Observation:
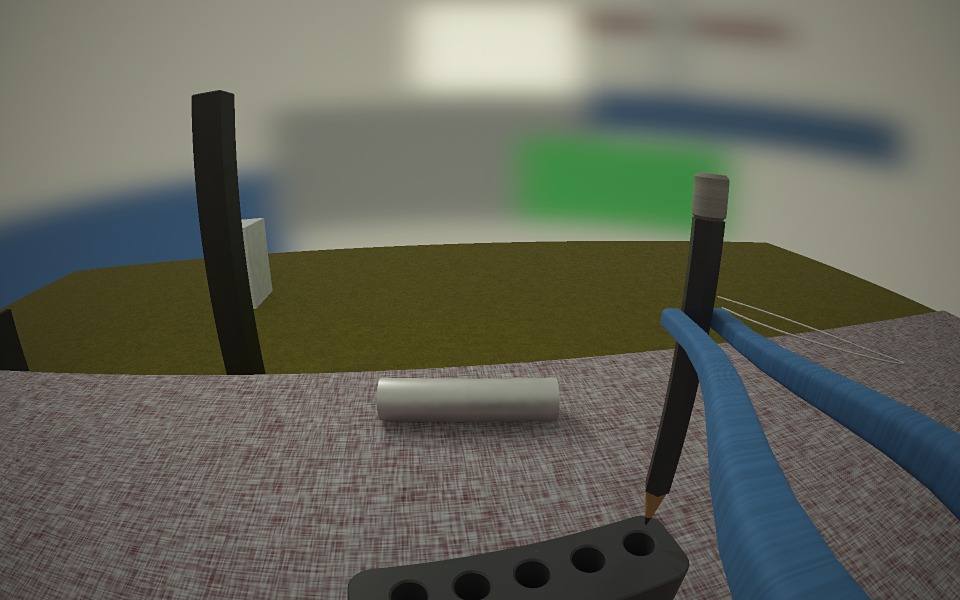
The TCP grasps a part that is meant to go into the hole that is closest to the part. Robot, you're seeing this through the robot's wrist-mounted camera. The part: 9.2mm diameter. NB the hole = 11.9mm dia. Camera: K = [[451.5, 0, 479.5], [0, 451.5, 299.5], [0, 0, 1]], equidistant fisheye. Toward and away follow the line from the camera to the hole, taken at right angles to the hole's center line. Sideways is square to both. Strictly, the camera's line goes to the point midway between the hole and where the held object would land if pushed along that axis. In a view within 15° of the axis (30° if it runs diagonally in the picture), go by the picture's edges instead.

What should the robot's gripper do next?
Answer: It's lined up and straight, so slide it straight in.
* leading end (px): (645, 523)
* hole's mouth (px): (639, 542)
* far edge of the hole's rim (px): (643, 531)
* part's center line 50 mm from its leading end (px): (678, 405)
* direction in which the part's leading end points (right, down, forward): [0.00, 0.95, 0.32]
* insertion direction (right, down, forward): [0.00, 0.95, 0.32]
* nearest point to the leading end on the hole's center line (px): (645, 523)
